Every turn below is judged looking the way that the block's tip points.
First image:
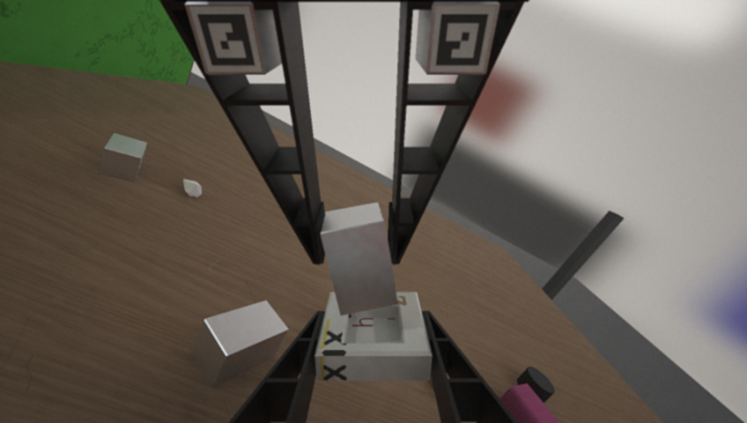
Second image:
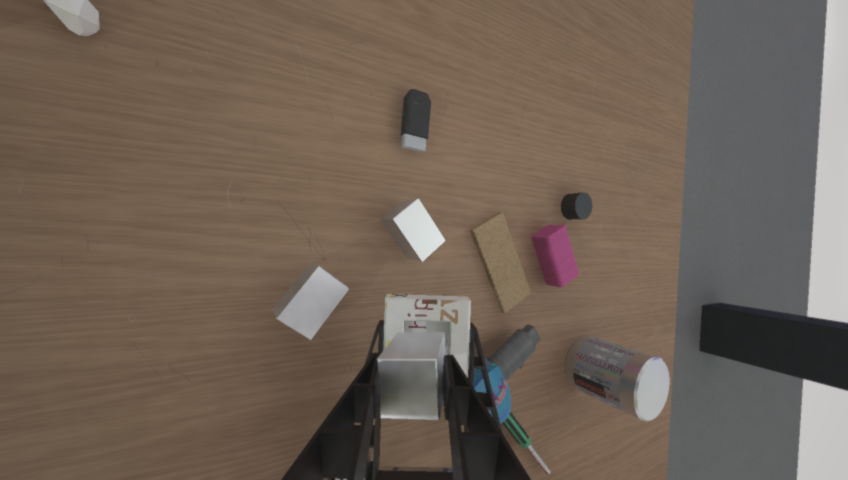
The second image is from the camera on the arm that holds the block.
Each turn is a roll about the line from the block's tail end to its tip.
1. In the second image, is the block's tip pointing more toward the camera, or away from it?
Away
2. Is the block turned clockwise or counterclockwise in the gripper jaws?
Counterclockwise
